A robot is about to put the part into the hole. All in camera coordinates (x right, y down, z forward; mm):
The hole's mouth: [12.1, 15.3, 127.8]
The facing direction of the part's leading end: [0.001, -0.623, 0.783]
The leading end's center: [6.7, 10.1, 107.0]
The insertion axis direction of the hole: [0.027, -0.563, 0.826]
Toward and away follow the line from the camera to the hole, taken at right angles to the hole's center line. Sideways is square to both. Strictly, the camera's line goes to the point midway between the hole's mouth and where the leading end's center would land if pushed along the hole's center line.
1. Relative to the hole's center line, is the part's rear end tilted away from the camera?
yes

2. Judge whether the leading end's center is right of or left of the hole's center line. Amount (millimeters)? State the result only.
left, 3.6 mm

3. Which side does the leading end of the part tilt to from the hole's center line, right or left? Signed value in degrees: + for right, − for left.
-1.1

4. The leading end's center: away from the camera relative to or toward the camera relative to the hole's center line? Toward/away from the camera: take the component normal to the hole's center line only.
toward
